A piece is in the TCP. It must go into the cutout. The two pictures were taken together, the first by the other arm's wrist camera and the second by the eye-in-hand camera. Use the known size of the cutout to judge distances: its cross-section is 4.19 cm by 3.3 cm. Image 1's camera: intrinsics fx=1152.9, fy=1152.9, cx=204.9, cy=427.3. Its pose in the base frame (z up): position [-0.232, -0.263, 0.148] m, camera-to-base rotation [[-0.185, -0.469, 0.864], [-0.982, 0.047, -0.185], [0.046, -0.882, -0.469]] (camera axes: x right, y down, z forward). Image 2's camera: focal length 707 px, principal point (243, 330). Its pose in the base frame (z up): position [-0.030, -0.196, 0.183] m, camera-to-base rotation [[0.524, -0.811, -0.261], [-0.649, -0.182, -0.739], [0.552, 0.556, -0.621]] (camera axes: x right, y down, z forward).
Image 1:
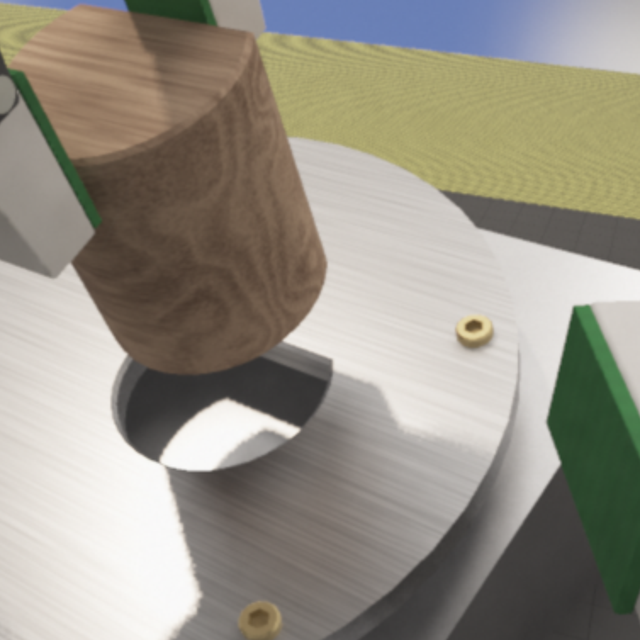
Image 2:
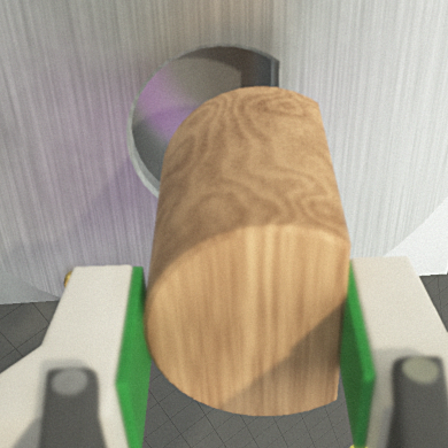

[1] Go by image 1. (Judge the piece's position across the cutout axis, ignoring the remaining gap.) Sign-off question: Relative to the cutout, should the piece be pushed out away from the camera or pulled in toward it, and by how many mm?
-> In toward the camera, 3.9 mm

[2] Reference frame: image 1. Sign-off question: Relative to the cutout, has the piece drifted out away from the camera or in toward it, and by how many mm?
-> Out away from the camera, 3.9 mm

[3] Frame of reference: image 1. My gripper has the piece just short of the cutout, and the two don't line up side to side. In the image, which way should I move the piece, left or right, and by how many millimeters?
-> Left, 5.2 mm

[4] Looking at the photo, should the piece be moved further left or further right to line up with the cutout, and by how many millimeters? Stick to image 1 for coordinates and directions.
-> Further left, 5.2 mm
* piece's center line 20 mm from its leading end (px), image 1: (180, 206)
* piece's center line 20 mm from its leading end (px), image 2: (263, 232)
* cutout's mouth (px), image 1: (219, 378)
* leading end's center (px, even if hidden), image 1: (216, 285)
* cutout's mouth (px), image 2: (222, 138)

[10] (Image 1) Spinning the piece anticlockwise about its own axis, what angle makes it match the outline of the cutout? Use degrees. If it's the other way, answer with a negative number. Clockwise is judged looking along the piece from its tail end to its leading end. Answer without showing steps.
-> -1
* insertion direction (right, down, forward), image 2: [-0.10, -0.67, 0.74]
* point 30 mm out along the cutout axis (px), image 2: (233, 208)
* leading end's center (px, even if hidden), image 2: (259, 179)
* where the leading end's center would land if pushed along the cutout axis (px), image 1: (240, 355)
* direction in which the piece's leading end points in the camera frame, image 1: [0.30, 0.57, 0.77]

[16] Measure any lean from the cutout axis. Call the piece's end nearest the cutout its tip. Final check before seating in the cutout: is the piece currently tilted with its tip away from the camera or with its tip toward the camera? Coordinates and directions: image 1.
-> It is tilted with its tip 3° away from the camera.

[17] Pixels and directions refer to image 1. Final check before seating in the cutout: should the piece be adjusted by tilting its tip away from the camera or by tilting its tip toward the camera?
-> It should be adjusted by tilting its tip 3° toward the camera.
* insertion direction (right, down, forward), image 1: [0.26, 0.62, 0.74]
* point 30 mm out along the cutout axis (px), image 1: (176, 263)

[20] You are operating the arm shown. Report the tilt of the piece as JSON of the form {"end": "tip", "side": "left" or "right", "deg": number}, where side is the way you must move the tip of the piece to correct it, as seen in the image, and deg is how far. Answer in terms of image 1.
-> {"end": "tip", "side": "left", "deg": 3}

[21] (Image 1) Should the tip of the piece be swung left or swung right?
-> It should be swung left.
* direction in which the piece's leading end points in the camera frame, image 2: [-0.02, -0.67, 0.74]
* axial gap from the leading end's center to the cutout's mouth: 18.7 mm
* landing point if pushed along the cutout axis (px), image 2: (249, 138)
